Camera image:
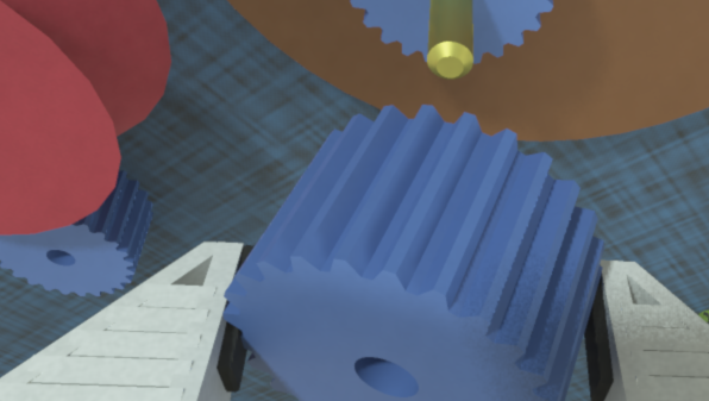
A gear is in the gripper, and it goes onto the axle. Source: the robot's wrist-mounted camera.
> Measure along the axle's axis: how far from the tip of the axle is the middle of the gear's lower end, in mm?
37.0 mm

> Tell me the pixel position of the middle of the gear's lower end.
[454, 229]

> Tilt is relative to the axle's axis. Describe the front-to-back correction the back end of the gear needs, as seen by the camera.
Leaning away from the camera

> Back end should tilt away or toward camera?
away

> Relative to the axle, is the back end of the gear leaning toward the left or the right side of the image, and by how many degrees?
Toward the left side, 18 degrees

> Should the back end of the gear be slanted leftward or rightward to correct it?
It should be slanted rightward.

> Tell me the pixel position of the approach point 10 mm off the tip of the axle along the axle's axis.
[448, 109]

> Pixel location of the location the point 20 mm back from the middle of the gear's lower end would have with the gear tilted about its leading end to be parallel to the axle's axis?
[452, 363]

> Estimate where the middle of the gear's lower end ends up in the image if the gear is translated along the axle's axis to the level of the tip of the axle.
[457, 48]

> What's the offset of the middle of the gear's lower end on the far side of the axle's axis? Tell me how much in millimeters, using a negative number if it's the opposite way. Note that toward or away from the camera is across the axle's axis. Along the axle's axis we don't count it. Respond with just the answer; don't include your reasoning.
-3.7

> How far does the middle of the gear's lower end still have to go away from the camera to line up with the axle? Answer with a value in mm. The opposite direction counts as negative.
3.7

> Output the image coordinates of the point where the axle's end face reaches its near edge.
[450, 56]

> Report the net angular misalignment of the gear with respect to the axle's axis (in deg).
18 degrees
